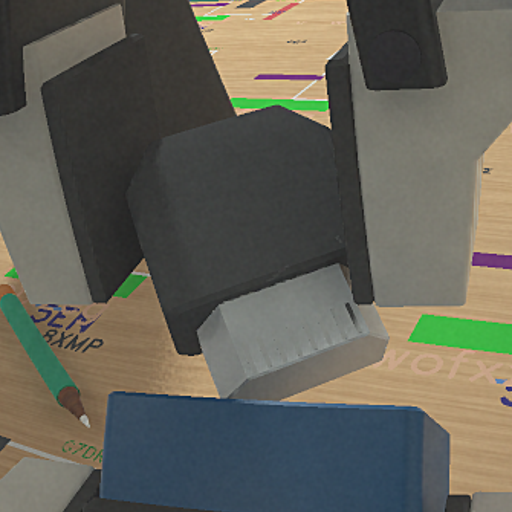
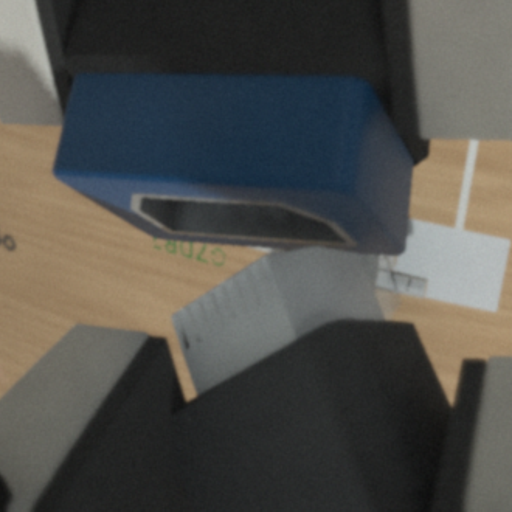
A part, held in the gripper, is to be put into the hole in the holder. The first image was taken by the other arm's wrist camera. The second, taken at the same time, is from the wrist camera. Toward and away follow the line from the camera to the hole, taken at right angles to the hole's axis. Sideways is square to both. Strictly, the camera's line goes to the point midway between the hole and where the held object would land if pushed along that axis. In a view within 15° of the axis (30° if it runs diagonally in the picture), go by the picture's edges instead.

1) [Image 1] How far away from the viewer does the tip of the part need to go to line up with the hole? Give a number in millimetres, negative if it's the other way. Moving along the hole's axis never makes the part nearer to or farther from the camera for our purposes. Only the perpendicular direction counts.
-6.4
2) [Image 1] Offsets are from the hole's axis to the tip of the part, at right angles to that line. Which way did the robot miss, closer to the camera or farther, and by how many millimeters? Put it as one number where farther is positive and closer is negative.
+6.4 mm
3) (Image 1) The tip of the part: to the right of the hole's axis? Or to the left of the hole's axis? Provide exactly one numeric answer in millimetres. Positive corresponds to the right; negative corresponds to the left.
1.8
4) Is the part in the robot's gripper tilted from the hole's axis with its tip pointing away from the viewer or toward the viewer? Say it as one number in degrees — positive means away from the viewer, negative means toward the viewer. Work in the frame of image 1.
-9.0
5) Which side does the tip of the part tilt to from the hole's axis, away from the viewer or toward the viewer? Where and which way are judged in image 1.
Toward
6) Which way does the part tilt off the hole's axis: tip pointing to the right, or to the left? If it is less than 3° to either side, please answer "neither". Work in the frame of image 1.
Right
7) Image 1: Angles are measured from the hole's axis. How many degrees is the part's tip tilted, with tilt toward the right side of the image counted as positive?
26.6°
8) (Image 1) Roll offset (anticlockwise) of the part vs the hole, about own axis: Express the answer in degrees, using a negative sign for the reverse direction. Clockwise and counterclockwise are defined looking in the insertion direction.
18.8
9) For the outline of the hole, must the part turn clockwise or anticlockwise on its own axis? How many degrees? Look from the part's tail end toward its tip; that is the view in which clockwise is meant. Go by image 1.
Clockwise, 18.8°
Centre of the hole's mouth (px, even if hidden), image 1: (289,415)
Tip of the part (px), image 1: (308,374)
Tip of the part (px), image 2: (253,289)
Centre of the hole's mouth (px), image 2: (233,220)
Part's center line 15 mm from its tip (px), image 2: (307,429)
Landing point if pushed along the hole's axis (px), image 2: (260,238)
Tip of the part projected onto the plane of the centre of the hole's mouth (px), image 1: (305,423)
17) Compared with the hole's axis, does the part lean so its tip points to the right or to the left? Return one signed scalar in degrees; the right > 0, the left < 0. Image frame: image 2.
-25.4
